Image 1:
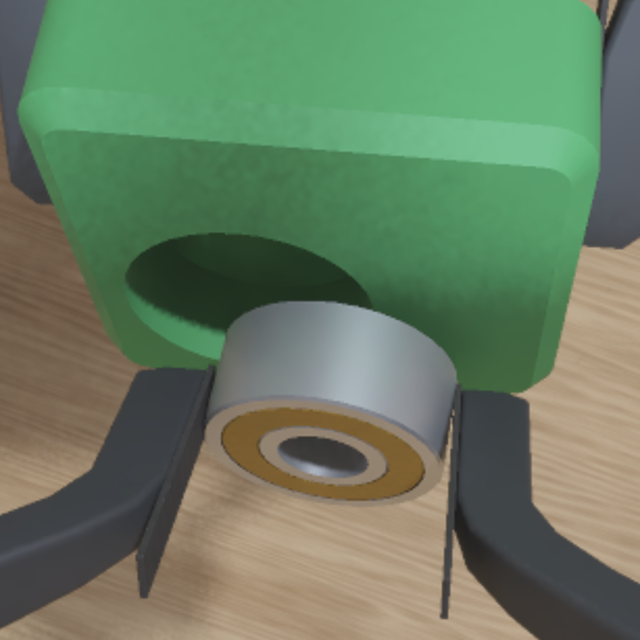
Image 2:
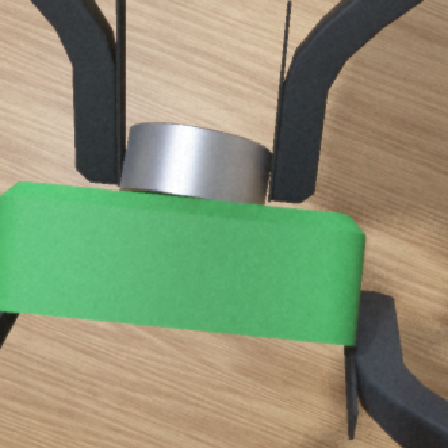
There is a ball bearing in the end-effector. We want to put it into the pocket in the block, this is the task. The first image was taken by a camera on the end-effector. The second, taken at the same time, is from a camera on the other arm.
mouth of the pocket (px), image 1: (250, 306)
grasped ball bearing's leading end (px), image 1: (341, 366)
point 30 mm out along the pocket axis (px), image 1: (204, 609)
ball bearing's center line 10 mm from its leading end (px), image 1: (323, 457)
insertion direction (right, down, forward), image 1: [0.05, -0.90, 0.42]
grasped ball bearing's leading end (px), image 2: (191, 204)
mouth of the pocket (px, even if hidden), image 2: (242, 222)
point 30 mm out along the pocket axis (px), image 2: (262, 23)
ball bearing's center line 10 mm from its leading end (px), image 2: (202, 141)
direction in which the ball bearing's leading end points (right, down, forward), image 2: [-0.17, 0.98, 0.03]
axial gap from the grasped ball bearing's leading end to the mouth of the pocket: 2.6 mm
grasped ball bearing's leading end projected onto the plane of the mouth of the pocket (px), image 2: (190, 220)
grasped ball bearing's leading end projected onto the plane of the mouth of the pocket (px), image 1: (343, 343)
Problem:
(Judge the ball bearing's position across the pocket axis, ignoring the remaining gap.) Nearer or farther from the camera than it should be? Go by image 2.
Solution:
farther
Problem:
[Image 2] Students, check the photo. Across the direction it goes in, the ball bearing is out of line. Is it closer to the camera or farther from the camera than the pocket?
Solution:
Farther
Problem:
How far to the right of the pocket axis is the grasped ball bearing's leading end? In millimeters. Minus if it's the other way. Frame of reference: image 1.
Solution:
9.2
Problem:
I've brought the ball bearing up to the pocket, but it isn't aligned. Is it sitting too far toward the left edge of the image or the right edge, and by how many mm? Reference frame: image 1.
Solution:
The right edge, 9.2 mm
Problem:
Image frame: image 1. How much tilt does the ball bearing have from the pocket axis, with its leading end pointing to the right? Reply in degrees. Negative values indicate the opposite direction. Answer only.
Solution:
4
